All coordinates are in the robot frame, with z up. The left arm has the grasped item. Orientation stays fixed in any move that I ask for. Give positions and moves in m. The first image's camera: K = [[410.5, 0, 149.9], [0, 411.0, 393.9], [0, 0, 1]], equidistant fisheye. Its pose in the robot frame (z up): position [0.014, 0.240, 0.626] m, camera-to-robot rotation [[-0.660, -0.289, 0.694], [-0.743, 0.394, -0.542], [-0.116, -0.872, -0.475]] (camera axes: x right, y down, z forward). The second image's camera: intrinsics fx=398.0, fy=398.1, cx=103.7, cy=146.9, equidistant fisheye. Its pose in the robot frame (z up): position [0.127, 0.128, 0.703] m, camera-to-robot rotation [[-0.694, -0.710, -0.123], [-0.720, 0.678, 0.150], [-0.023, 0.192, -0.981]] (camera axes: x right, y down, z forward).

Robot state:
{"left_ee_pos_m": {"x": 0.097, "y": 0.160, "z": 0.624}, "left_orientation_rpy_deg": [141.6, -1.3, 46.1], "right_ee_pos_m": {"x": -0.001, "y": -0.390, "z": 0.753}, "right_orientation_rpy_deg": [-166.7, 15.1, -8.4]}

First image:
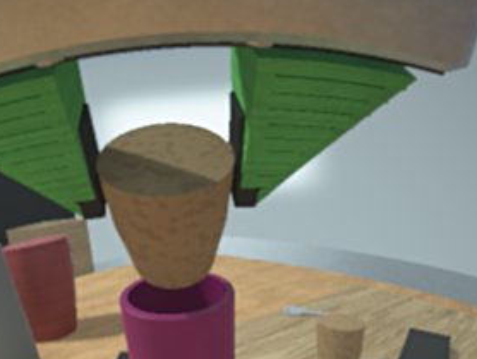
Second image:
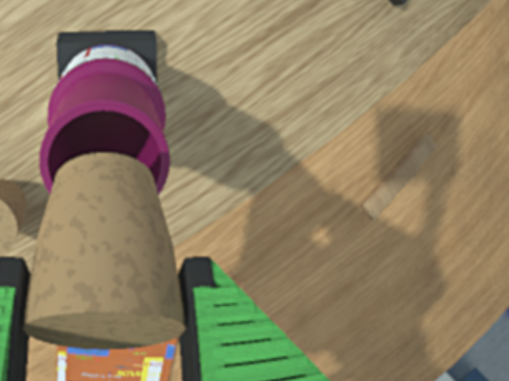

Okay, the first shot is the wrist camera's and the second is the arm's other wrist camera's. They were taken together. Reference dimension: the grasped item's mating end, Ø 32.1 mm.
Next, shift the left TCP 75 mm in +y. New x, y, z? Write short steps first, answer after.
Now at {"x": 0.097, "y": 0.160, "z": 0.624}
Move by {"x": 0.000, "y": 0.075, "z": 0.000}
x: 0.097 + 0.000 = 0.097
y: 0.160 + 0.075 = 0.235
z: 0.624 + 0.000 = 0.624
Answer: {"x": 0.097, "y": 0.235, "z": 0.624}
